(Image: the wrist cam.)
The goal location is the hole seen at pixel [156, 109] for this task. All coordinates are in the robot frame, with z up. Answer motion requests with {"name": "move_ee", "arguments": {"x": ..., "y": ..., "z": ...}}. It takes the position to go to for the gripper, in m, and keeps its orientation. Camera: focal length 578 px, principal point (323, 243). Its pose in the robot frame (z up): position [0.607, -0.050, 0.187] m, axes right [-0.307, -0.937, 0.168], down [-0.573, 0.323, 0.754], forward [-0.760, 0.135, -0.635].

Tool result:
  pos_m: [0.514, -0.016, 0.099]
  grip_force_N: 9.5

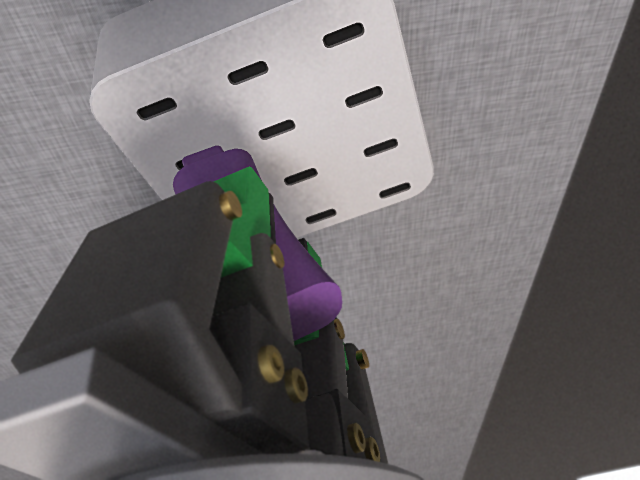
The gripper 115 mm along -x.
{"name": "move_ee", "arguments": {"x": 0.399, "y": -0.016, "z": 0.099}}
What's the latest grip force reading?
9.5 N
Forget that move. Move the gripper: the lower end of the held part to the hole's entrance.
{"name": "move_ee", "arguments": {"x": 0.514, "y": -0.002, "z": 0.070}}
